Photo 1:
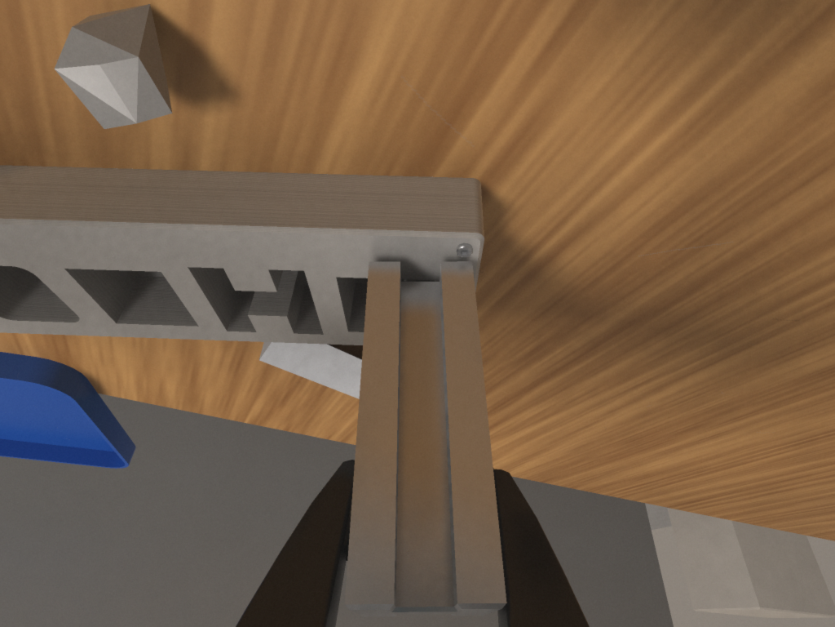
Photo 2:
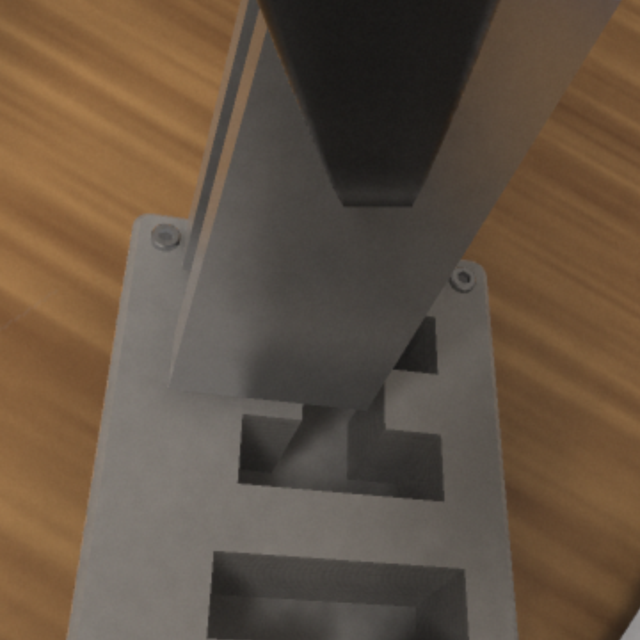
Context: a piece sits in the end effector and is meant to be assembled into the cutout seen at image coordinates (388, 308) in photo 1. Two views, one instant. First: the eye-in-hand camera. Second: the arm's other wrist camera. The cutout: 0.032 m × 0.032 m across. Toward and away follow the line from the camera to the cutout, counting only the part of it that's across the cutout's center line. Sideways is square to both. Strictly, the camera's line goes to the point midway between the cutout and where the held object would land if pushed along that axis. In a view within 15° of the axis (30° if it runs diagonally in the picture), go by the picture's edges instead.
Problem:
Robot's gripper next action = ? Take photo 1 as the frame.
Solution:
Swing the piece's rear end 3° left, pivoting on its tip. Move the piece 10.3 mm left and 13.3 mm to the far side. Then push it straight in.

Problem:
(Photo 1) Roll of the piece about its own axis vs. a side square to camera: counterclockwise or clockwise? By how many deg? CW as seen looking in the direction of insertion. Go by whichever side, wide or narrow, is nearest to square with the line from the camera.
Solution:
clockwise, 1°
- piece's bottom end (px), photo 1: (420,291)
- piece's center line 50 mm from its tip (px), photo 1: (422,442)
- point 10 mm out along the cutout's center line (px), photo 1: (386,332)
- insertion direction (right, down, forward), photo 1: [0.04, -0.82, 0.58]
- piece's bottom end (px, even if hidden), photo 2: (272,316)
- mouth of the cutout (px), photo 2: (344,393)
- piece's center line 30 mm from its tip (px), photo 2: (316,206)
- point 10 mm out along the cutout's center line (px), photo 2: (361,366)
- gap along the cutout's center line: 1.9 mm
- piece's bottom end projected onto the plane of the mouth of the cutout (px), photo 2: (270,321)
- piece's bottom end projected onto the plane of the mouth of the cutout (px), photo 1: (420,286)
